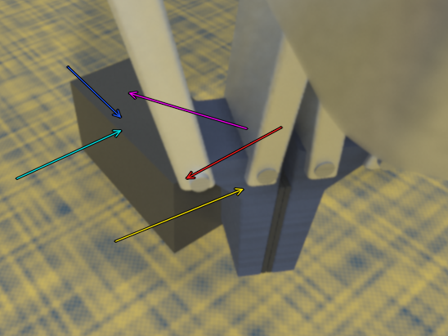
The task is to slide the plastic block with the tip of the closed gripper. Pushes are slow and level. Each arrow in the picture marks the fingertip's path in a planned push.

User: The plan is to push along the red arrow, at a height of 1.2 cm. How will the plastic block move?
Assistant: It slides, and turns clockwise by about 35° (seen from above).
